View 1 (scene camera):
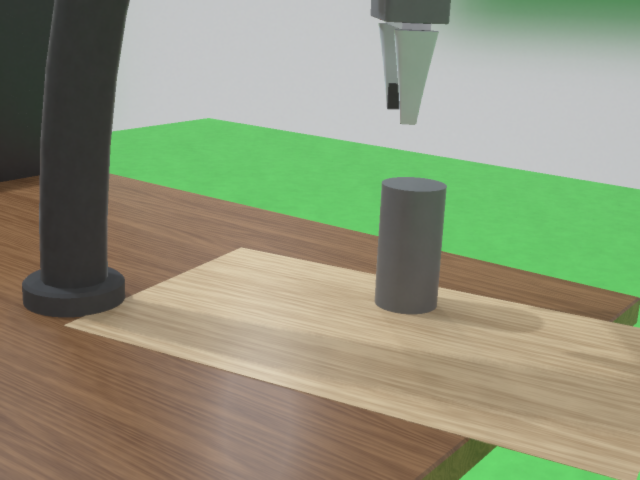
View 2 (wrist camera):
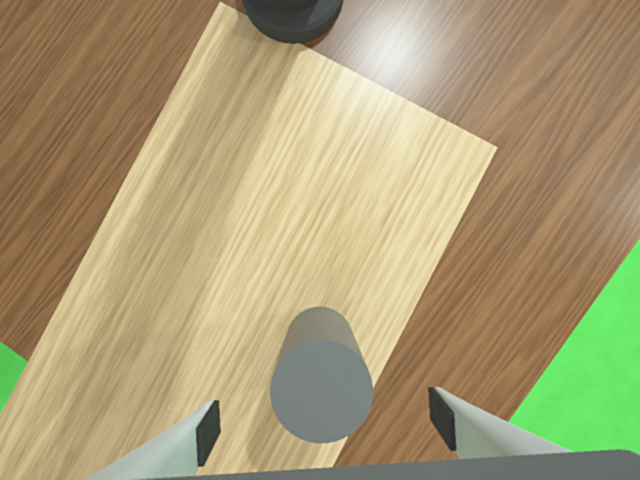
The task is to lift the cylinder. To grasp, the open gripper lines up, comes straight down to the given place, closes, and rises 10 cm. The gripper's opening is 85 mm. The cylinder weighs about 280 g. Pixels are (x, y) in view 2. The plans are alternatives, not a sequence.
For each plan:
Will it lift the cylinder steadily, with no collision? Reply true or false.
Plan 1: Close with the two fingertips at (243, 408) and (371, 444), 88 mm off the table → false
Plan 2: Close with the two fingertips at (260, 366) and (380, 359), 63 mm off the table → true
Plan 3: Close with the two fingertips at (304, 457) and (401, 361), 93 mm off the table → false
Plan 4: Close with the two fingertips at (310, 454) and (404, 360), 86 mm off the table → false
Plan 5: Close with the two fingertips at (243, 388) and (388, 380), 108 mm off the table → true
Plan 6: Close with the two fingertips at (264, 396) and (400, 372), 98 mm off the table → true
